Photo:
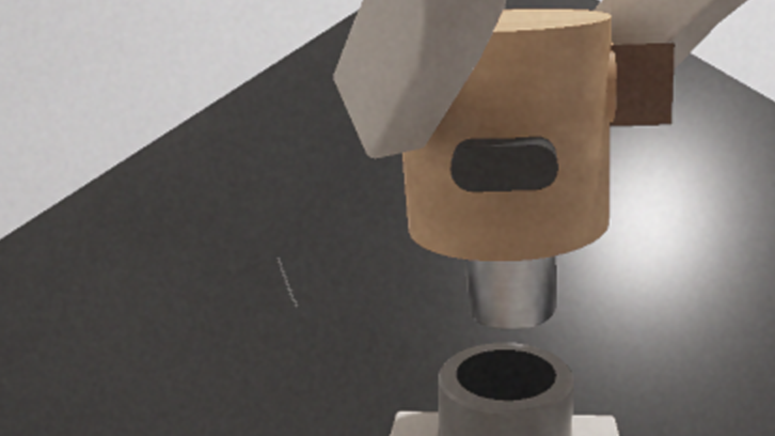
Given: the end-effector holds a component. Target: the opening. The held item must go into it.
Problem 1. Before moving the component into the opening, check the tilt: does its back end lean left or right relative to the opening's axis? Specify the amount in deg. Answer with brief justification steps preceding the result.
Tip at [512, 309]
30 mm back along its center line: [503, 82]
If it were straight, that would be at [517, 81]
The difference has a component of 13.4 px left
At about 8.36 px/mm, that's 13.4 / 8.36 = 1.6 mm
Its back end leans asin(1.6 / 30) = 3° that way, so its tip points right
Answer: 3° left
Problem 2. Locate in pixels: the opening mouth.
[506, 373]
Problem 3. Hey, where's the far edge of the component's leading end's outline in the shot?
[512, 290]
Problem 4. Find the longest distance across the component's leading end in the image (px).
84
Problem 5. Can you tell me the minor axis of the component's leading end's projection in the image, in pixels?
39
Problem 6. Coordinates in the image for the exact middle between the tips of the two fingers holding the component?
[499, 96]
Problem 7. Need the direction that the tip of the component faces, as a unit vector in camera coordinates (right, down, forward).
[0.04, 0.95, 0.32]
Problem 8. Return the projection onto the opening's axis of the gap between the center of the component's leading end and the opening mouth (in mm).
8.7
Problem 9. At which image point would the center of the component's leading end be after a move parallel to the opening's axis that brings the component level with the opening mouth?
[511, 367]
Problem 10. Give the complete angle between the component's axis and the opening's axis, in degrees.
4
